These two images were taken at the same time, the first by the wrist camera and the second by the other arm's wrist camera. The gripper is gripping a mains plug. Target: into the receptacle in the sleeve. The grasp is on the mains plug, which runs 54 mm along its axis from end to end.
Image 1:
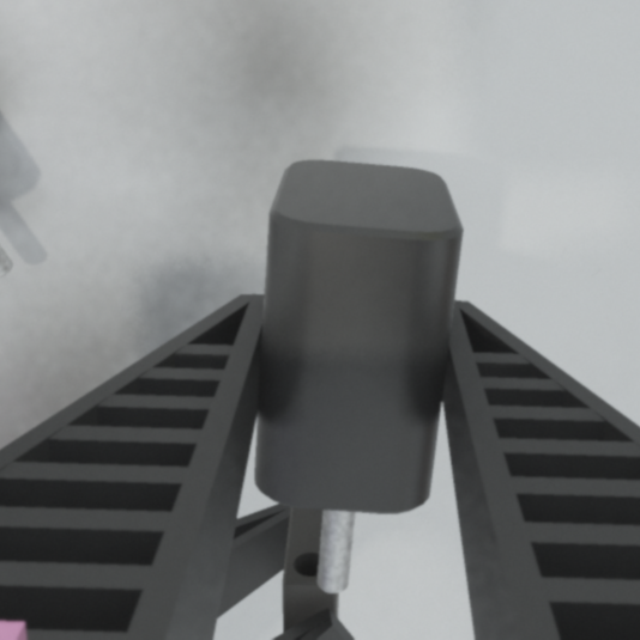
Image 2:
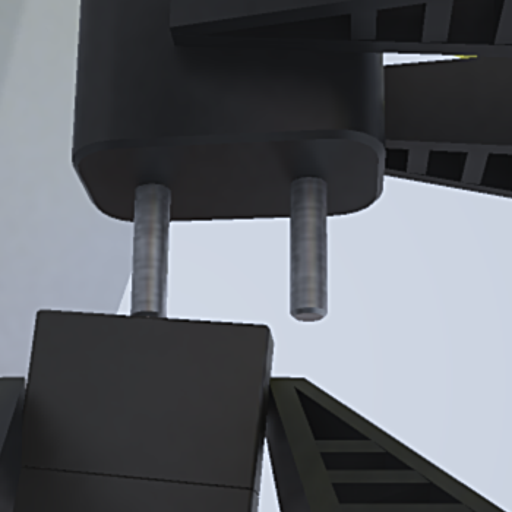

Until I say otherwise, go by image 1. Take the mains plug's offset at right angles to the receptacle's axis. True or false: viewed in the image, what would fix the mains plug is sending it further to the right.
False
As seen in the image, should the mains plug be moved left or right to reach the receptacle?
Left
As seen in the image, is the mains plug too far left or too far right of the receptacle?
Too far right
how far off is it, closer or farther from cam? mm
closer, 7.9 mm
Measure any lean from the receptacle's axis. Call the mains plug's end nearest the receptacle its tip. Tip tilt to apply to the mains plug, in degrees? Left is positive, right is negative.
-3.7°
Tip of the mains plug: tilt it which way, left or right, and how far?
3.7° to the right
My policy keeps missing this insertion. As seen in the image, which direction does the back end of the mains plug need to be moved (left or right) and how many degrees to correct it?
Left, 3.7 degrees
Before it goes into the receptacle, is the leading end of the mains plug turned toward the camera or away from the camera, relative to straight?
toward
